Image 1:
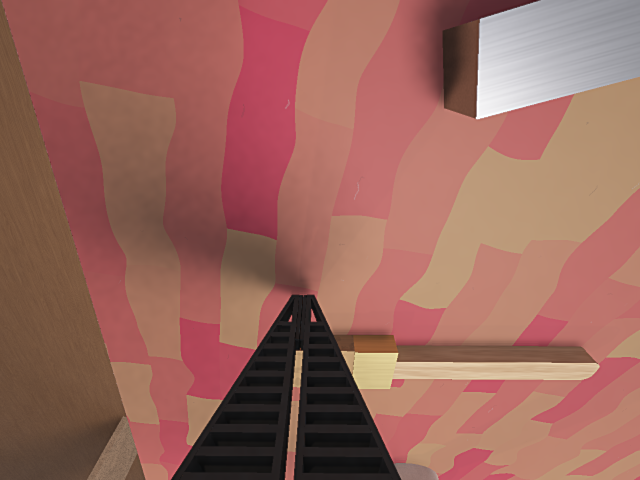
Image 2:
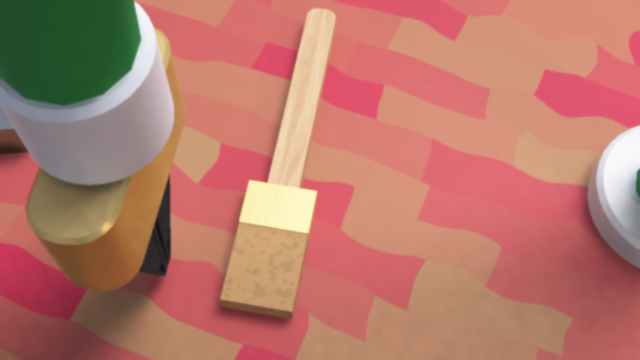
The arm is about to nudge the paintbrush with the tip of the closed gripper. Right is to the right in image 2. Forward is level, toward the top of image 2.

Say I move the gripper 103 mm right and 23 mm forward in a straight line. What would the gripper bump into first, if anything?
The paintbrush
